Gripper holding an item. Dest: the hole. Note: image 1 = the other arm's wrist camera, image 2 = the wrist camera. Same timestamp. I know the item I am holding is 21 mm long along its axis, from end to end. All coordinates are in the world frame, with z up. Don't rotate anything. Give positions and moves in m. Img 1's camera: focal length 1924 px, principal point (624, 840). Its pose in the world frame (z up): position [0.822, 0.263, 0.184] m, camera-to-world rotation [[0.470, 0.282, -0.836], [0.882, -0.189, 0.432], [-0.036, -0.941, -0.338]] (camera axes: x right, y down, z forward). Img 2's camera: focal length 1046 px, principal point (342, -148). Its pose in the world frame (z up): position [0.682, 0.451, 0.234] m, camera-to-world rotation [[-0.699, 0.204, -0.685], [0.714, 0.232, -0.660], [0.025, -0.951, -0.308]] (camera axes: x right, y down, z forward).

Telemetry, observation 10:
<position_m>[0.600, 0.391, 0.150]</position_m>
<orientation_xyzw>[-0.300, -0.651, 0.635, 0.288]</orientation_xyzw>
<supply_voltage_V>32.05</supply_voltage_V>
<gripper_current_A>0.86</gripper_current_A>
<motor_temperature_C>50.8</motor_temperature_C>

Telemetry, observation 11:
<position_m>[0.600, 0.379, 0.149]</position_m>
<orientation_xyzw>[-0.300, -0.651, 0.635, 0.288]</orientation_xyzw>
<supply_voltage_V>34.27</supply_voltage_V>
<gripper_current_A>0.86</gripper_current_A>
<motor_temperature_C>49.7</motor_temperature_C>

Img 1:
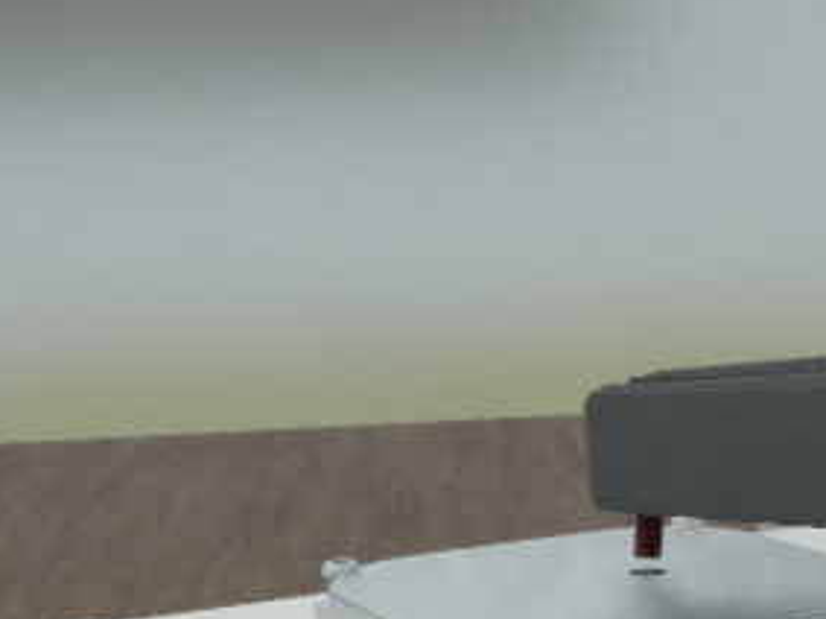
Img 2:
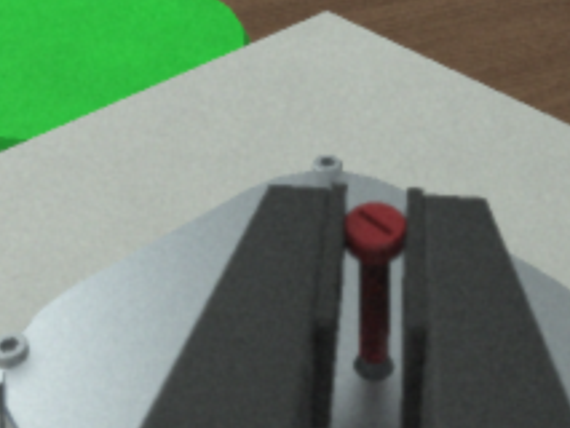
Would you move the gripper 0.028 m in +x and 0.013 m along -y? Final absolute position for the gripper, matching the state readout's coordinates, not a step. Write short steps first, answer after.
Now at [0.600, 0.379, 0.149]
Move by [0.028, -0.013, 0.000]
x: 0.600 + 0.028 = 0.628
y: 0.379 - 0.013 = 0.366
z: 0.149 + 0.000 = 0.149
Answer: [0.628, 0.366, 0.149]
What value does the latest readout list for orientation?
[-0.300, -0.651, 0.635, 0.288]
